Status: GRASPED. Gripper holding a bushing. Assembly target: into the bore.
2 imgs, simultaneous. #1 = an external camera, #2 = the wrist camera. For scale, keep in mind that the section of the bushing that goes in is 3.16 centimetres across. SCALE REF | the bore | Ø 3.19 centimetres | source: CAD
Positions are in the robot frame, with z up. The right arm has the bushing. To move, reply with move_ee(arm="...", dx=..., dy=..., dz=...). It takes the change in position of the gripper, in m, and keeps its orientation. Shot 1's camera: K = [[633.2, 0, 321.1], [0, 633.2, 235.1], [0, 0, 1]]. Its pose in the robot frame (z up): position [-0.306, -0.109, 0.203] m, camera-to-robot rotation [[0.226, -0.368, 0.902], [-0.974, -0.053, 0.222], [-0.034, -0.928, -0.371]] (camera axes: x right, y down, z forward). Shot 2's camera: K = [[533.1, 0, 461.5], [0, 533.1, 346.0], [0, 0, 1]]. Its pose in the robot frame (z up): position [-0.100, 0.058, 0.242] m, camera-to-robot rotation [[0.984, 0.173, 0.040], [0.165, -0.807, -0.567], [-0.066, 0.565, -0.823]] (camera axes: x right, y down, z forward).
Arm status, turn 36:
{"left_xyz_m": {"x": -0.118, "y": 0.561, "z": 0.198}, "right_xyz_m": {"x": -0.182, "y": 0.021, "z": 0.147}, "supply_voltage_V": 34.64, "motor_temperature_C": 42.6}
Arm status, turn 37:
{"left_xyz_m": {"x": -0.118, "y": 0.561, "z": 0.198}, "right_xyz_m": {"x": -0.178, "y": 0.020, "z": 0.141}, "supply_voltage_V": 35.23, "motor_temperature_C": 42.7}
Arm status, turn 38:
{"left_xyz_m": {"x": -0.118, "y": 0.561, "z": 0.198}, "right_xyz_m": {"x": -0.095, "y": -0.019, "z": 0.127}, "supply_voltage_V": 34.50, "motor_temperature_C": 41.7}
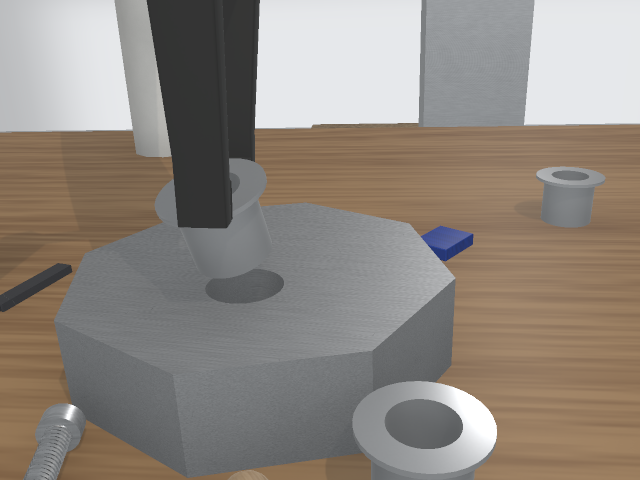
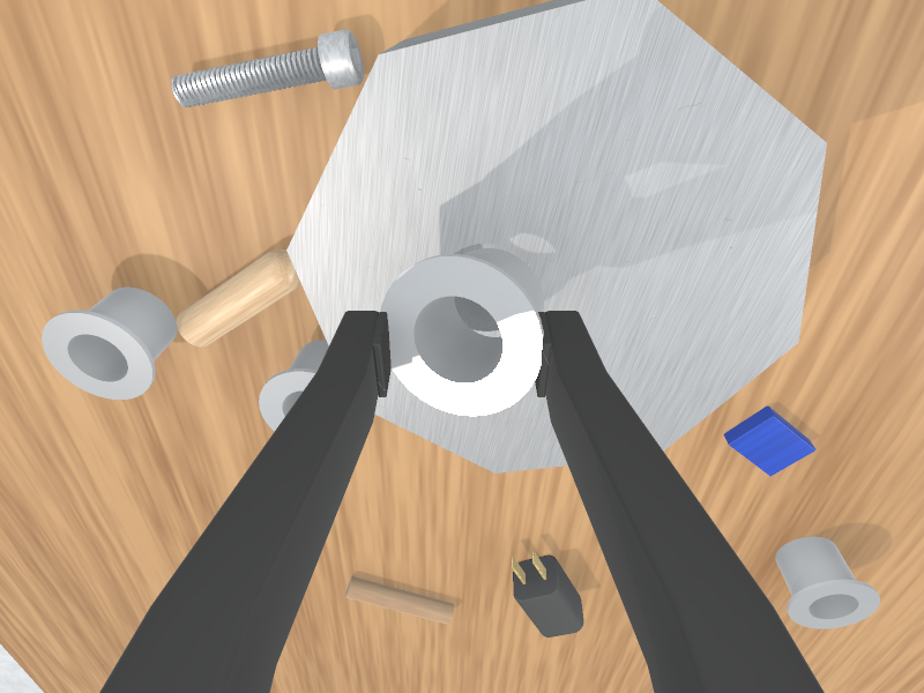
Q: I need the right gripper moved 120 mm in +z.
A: move_ee(arm="right", dx=0.000, dy=0.000, dz=0.120)
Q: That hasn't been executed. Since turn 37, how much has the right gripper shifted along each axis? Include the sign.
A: {"x": 0.083, "y": -0.039, "z": -0.014}
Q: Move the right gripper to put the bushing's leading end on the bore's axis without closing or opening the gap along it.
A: move_ee(arm="right", dx=-0.001, dy=-0.004, dz=0.000)
